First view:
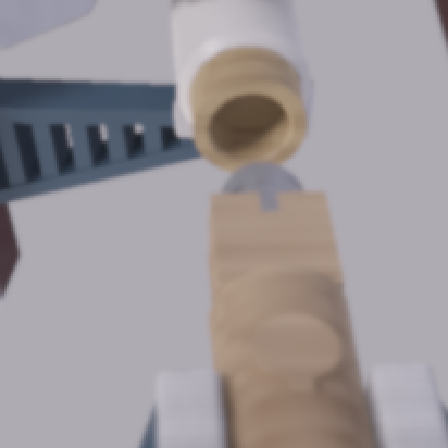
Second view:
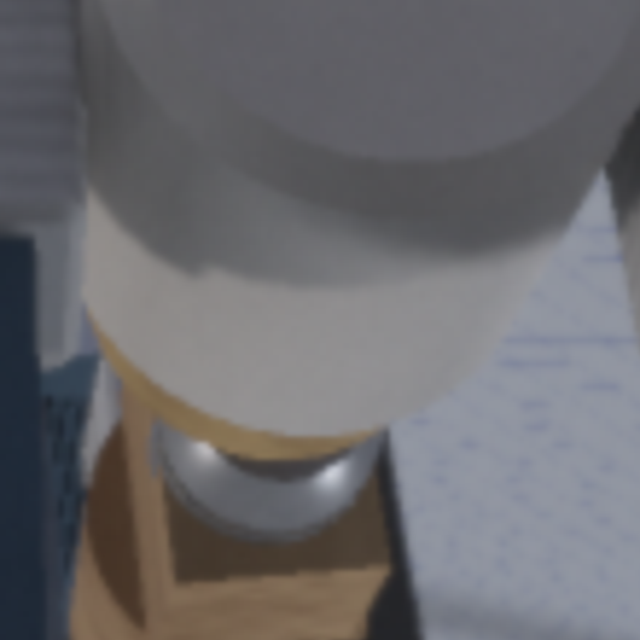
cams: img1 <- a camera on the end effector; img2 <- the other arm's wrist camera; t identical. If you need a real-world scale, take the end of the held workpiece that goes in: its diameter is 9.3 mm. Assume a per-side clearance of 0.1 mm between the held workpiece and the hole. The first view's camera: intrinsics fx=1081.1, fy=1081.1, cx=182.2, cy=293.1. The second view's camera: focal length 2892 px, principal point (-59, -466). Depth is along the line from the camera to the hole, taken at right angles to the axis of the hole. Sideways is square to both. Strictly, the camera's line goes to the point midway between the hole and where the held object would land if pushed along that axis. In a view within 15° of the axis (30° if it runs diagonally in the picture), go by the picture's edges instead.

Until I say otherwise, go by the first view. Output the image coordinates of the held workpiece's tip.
(259, 189)

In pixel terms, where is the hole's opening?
(250, 128)

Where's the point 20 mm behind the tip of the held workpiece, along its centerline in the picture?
(278, 320)

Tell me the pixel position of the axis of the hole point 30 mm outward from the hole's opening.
(278, 306)

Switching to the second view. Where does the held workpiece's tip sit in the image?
(279, 388)

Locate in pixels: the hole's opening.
(267, 271)

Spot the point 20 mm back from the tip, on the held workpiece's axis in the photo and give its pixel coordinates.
(230, 518)

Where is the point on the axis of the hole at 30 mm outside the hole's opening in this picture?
(193, 489)

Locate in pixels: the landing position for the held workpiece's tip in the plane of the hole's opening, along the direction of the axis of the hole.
(323, 277)

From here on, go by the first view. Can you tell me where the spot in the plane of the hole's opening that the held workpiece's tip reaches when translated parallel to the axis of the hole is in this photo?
(248, 115)
